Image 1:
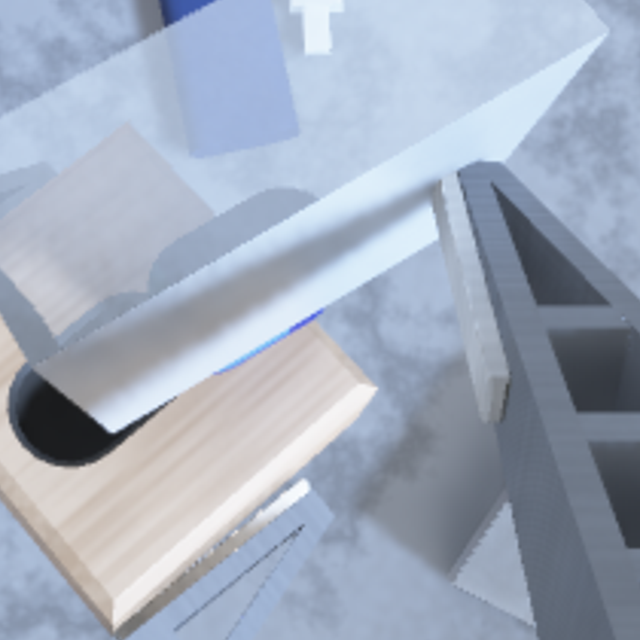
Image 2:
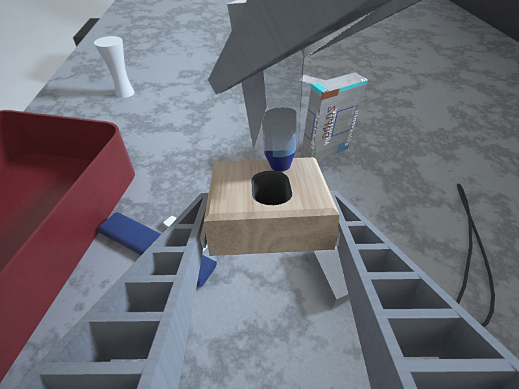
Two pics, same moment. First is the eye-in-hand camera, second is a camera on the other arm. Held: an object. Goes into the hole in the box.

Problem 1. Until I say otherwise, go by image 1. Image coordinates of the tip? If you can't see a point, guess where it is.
(239, 320)
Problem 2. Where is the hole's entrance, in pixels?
(102, 377)
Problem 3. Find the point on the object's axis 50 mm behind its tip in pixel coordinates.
(262, 127)
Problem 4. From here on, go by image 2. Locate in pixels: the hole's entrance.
(271, 186)
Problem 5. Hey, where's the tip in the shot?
(281, 162)
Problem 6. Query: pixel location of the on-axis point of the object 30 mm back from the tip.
(278, 84)
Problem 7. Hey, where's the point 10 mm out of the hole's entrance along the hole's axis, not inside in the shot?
(271, 161)
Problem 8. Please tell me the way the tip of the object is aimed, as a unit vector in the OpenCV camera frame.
[0.07, 0.81, 0.58]
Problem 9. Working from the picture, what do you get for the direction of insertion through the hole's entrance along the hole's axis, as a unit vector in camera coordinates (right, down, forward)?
[0.03, 0.83, 0.55]
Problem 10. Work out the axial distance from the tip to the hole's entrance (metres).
0.0011 m
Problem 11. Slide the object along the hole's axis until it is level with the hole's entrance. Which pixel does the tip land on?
(281, 165)
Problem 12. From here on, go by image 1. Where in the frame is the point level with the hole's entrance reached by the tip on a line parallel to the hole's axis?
(239, 323)
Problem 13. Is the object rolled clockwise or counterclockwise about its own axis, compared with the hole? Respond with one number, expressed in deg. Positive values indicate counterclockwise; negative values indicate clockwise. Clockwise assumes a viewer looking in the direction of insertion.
-10
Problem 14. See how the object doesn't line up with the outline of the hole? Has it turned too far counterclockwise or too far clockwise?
clockwise
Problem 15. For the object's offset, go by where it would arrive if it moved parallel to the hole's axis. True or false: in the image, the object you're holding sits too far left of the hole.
False
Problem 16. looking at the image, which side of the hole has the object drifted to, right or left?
right
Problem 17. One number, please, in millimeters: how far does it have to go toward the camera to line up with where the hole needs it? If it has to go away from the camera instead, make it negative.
+8.4 mm
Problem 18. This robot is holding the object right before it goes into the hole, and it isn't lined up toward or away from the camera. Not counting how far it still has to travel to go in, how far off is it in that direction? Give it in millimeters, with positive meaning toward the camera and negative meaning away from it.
-8.4 mm
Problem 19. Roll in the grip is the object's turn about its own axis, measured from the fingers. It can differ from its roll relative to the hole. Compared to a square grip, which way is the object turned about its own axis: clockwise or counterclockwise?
counterclockwise
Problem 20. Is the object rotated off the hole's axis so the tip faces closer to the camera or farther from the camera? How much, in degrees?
0 degrees
